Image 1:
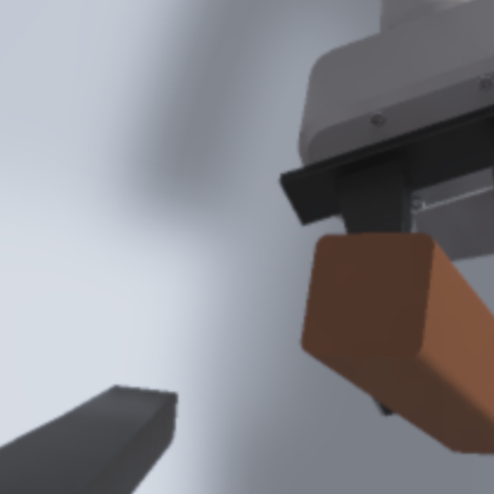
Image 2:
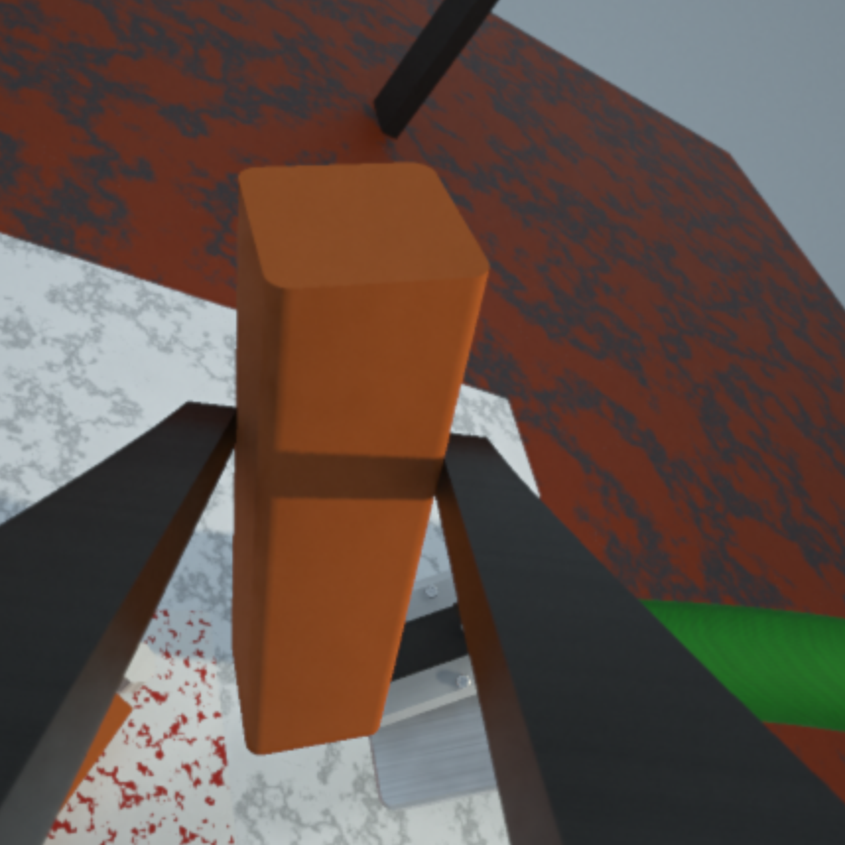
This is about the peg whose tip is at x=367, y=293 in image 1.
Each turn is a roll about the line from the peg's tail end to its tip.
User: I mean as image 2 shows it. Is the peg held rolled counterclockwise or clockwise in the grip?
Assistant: Counterclockwise
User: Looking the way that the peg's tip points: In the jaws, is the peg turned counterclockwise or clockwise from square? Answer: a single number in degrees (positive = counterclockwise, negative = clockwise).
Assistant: 17.3
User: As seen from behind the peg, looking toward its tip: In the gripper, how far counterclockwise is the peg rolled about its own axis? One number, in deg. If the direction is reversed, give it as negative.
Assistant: 17.3
